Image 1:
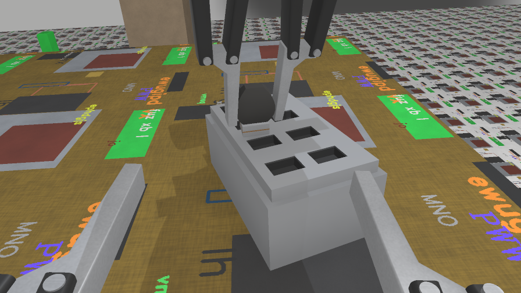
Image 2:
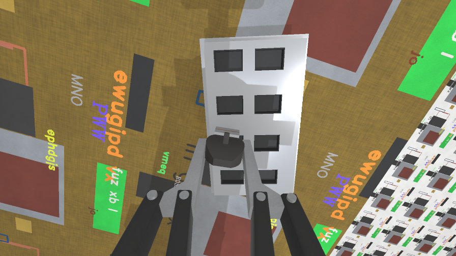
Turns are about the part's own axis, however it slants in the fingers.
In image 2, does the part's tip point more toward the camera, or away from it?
Away
